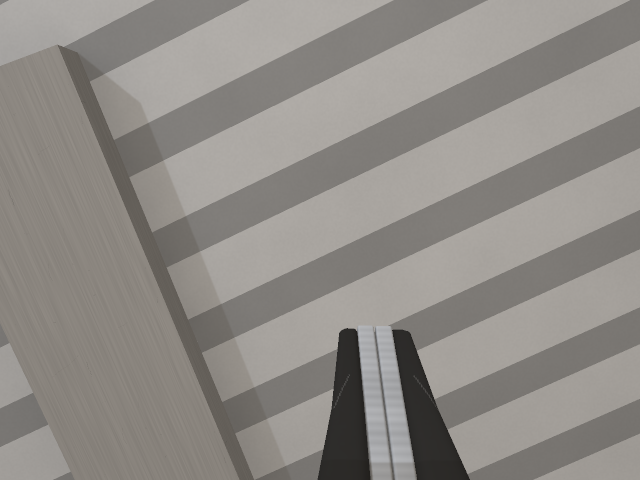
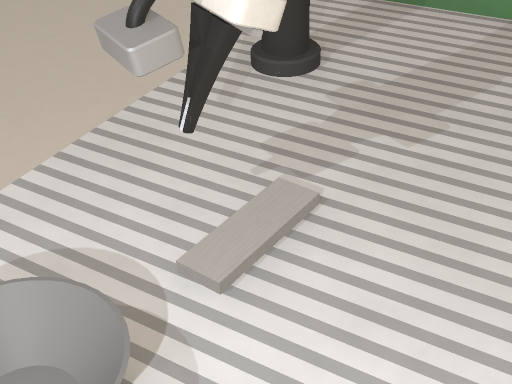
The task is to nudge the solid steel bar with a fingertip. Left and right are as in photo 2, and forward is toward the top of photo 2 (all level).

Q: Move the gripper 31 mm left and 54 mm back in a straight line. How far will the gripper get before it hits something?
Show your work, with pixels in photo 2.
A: Path of the gripper's tip: (185, 131) to (140, 167)
Height above the table: 77 mm to 77 mm
Nothing is in the way.
Answer: All the way
